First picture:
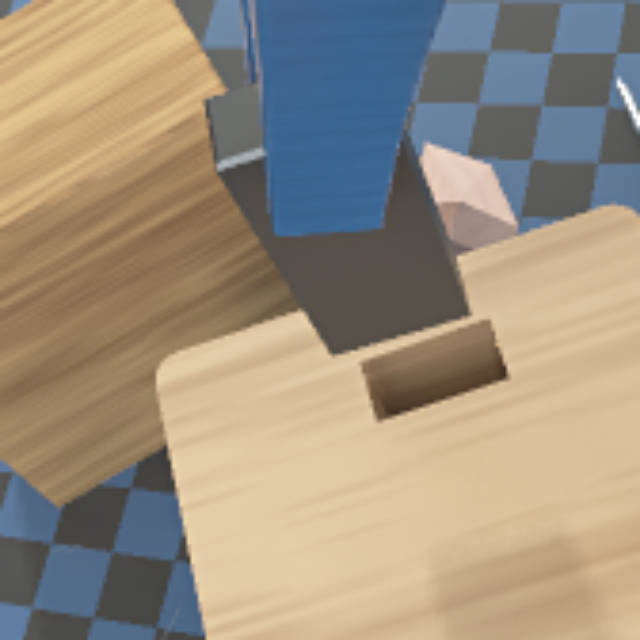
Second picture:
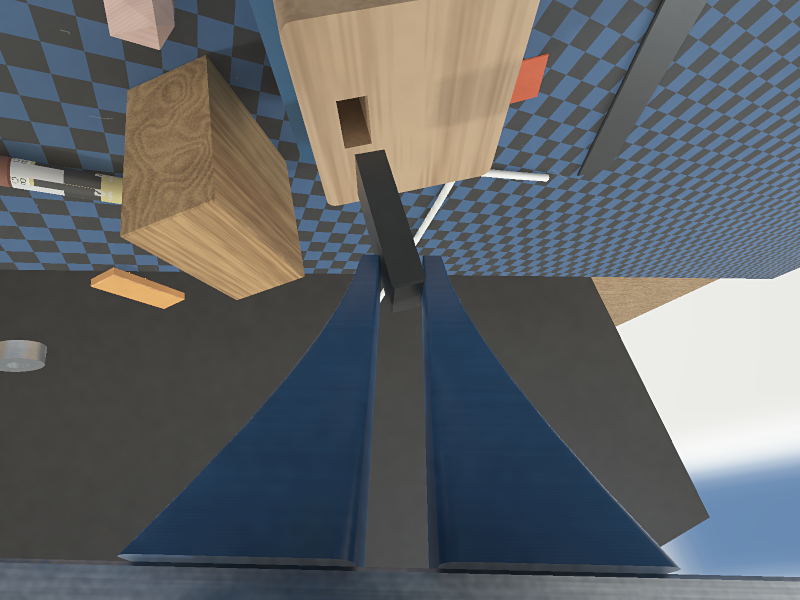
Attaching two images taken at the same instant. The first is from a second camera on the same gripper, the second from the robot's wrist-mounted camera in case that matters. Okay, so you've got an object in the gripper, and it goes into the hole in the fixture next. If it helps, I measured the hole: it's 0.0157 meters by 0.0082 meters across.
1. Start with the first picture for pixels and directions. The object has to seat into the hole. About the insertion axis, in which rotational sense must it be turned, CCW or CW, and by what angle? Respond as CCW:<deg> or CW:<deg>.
CCW:3
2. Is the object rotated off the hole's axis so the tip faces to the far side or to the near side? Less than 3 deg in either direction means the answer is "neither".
neither
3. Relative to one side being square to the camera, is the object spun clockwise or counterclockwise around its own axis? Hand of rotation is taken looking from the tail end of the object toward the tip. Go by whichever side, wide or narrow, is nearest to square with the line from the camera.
clockwise
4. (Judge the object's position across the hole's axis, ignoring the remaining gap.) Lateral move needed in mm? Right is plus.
1 mm
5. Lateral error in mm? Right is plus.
-1 mm
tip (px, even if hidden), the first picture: (395, 307)
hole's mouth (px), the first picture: (433, 369)
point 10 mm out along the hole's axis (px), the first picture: (416, 329)
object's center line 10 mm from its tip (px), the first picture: (372, 261)
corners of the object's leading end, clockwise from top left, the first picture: (325, 300), (453, 262), (467, 315), (336, 353)
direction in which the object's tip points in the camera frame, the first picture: [0.28, 0.39, 0.87]
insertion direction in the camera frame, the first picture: [0.27, 0.42, 0.87]
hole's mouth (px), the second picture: (355, 123)
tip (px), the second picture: (369, 172)
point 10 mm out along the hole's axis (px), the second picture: (362, 150)
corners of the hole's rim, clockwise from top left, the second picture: (335, 101), (367, 95), (372, 143), (344, 148)
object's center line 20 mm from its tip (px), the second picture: (388, 235)
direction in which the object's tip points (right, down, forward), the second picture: [-0.25, -0.90, 0.36]
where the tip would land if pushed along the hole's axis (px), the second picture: (357, 126)
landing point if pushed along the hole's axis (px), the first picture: (425, 376)
